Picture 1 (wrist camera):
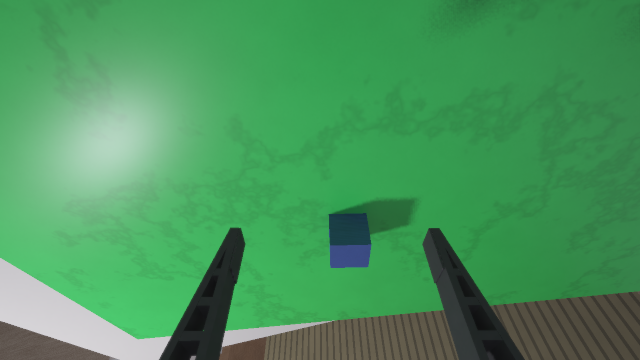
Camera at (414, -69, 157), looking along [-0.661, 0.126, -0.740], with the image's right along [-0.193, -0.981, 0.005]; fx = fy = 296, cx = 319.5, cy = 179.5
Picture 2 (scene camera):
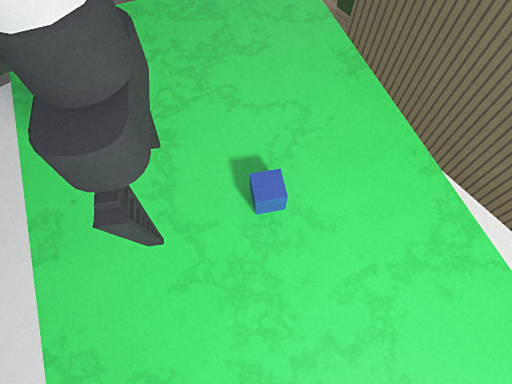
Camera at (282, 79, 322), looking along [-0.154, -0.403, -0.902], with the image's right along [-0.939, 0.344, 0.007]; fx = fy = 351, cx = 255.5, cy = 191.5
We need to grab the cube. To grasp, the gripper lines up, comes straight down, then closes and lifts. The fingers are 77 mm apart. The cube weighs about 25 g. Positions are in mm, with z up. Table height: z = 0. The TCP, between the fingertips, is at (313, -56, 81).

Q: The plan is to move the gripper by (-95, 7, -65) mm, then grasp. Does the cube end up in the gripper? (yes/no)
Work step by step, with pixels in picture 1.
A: Open fingertips: (294, 242) and (390, 242)
Their height above the table: 16 mm
Way in: clear.
The fingers overlap it by 15 mm from their tips.
Width at the pads: 29 mm
Once gripped, the pads press on it head-on.
Weight: about 25 g
Center of mass: (348, 240), 2 mm horizontally from the middle of where it's gripped
The pads can hold that.
Answer: yes

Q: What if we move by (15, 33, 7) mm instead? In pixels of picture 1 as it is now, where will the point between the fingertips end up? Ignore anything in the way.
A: (244, 238)

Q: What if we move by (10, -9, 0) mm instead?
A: (351, 218)

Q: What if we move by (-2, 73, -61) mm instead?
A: (213, 171)

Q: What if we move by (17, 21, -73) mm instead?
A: (289, 119)

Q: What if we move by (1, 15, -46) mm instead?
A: (302, 169)

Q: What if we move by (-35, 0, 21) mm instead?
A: (349, 321)

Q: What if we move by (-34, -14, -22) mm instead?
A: (368, 237)

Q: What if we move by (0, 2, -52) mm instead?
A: (327, 160)
